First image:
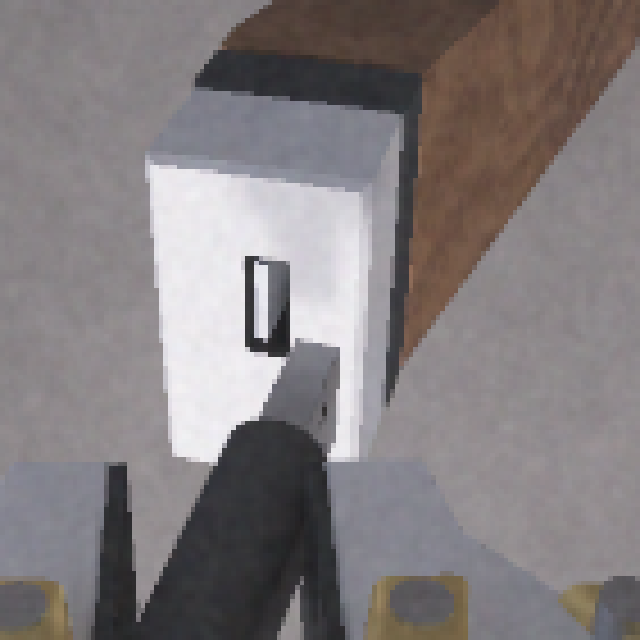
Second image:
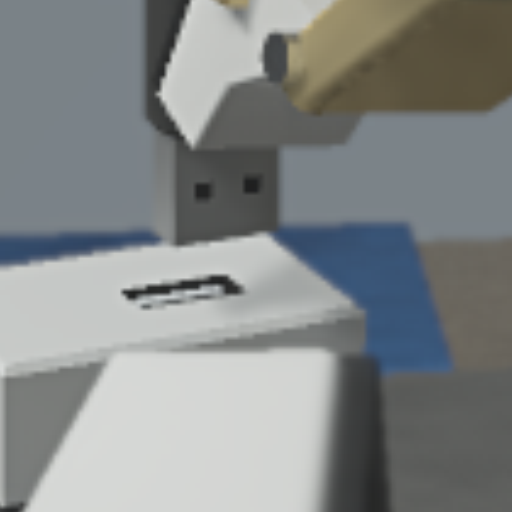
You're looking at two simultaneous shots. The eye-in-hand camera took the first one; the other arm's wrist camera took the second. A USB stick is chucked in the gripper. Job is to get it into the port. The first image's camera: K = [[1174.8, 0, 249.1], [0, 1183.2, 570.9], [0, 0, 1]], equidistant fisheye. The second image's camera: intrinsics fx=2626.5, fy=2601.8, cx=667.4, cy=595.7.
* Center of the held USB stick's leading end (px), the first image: [316, 389]
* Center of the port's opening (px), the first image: [268, 308]
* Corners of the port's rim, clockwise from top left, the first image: [243, 254], [291, 262], [291, 359], [246, 351]
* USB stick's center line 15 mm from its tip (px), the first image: [268, 499]
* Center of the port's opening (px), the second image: [184, 291]
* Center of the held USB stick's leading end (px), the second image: [216, 233]
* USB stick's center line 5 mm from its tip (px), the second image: [217, 186]
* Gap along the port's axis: 10 mm
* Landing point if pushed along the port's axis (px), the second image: [212, 322]
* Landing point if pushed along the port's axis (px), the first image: [341, 327]

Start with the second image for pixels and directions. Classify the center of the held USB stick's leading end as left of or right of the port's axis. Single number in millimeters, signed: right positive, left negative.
3

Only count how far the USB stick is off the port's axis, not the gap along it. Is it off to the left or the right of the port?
right

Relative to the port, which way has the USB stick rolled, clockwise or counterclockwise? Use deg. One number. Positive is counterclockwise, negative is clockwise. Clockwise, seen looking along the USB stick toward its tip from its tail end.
-1.1

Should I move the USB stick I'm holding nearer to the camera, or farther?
I should move it farther.
